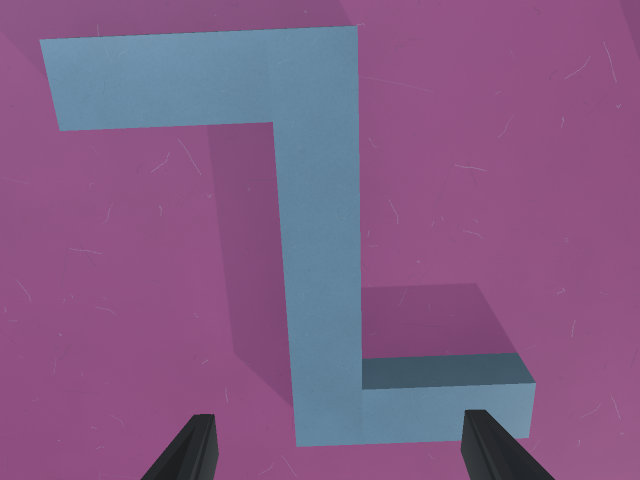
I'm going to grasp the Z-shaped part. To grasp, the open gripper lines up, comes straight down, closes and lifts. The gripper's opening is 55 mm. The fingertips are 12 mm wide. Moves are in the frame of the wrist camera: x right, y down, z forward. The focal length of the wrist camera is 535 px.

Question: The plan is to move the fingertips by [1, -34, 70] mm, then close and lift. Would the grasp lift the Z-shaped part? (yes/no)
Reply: no

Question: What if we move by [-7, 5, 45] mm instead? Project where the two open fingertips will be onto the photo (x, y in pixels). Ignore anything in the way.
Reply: [221, 396] and [399, 393]

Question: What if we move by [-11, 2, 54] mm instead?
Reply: [215, 379] and [384, 377]

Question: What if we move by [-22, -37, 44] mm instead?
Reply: [171, 260] and [351, 257]

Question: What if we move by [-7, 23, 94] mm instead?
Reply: [243, 407] and [381, 405]
